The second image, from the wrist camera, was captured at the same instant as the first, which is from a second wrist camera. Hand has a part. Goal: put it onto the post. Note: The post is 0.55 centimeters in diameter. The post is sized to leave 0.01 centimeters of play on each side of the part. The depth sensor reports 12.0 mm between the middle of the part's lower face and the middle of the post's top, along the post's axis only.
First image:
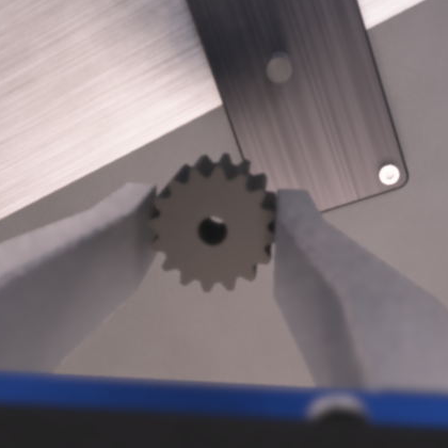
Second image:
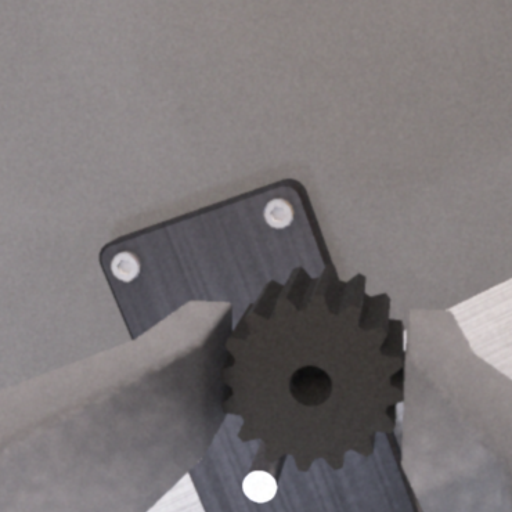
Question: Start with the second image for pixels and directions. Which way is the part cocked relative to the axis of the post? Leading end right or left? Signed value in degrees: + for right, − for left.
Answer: -1

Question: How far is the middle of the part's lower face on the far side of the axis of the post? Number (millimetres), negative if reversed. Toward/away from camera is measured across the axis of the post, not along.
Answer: -31.1
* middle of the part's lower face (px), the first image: (220, 209)
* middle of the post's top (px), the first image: (279, 70)
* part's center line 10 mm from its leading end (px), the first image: (215, 222)
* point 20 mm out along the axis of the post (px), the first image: (278, 77)
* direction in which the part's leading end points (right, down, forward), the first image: [0.05, -0.22, 0.97]
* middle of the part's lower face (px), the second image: (322, 345)
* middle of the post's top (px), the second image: (259, 486)
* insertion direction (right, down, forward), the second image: [0.06, -0.25, 0.97]
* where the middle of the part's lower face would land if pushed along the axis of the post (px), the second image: (329, 324)
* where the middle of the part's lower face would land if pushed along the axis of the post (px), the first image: (225, 195)
